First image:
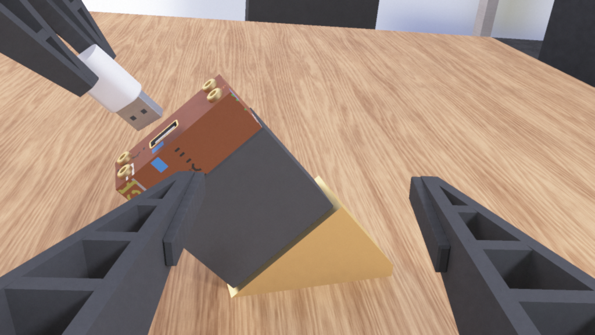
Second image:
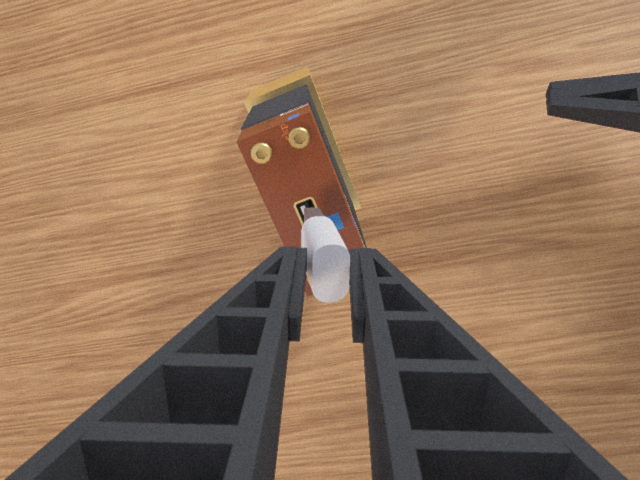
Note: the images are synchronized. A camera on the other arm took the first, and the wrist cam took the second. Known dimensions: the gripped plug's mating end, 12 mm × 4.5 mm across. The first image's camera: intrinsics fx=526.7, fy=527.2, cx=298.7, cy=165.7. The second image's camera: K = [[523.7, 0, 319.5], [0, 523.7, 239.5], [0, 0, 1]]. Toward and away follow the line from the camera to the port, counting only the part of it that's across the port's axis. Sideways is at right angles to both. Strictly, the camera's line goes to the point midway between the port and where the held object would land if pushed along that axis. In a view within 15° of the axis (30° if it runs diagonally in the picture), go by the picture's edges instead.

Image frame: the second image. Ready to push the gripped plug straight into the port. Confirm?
No. Swing the gripped plug's back end 7° left, pivoting on its tip. Twist it 22° counterclockwise, as seen from its back end. Then slide it straight in.
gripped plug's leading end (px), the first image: (150, 120)
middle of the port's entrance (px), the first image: (163, 134)
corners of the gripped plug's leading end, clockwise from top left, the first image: (140, 123), (163, 109), (162, 117), (138, 131)
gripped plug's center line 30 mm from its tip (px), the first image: (86, 64)
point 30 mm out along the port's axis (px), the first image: (102, 75)
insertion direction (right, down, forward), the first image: [0.57, 0.64, 0.52]
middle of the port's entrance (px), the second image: (311, 219)
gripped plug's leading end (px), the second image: (311, 227)
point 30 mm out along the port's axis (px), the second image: (314, 260)
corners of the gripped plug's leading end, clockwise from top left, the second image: (303, 207), (319, 207), (319, 245), (303, 246)
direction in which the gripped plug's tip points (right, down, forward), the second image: [-0.16, -0.36, 0.92]
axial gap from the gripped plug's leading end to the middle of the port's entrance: 7.1 mm
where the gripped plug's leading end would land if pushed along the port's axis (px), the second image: (310, 218)
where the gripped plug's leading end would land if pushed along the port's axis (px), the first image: (164, 133)
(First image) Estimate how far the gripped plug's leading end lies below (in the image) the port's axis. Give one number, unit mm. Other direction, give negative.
-0.3
